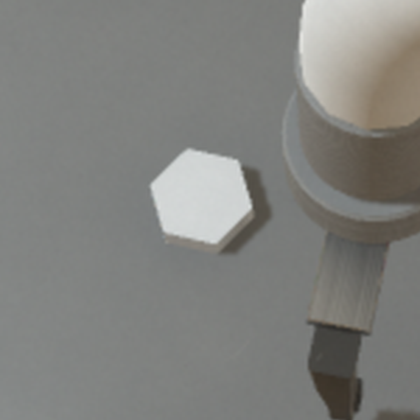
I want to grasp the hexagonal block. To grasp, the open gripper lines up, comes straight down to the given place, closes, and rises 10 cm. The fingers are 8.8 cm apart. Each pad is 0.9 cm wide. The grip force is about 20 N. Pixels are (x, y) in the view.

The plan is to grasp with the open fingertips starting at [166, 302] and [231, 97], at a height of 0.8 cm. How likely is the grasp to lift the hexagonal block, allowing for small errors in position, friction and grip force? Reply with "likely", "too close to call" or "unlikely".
likely
